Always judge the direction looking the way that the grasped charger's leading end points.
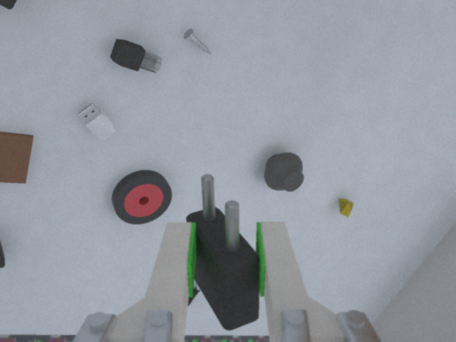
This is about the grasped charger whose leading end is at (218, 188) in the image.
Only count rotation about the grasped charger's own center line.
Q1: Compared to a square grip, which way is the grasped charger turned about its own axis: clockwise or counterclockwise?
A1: Clockwise
